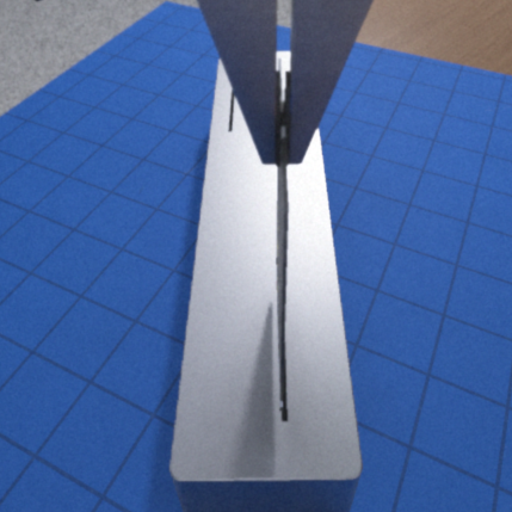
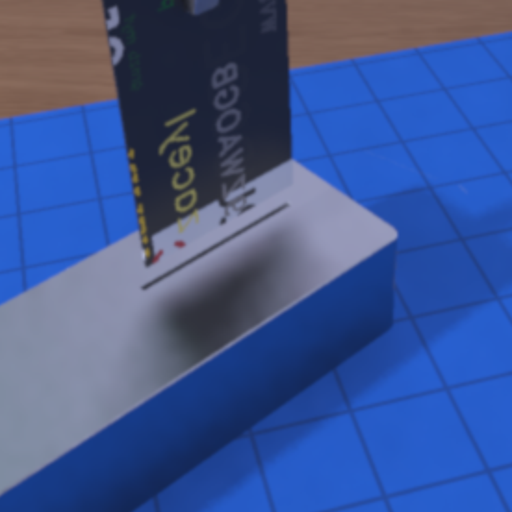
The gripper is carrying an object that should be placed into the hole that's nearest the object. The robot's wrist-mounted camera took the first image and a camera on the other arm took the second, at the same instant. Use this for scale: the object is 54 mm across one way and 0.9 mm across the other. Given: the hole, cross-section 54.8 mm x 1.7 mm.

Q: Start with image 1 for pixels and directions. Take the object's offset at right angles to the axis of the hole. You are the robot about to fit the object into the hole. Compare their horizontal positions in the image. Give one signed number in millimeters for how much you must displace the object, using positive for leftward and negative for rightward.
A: -1.2 mm

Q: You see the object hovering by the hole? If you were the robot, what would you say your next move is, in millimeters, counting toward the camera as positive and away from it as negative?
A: -1.1 mm

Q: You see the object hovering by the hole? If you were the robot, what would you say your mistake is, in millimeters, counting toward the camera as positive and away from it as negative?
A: +1.1 mm

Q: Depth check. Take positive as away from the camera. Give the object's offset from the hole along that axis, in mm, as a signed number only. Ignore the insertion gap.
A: -1.1
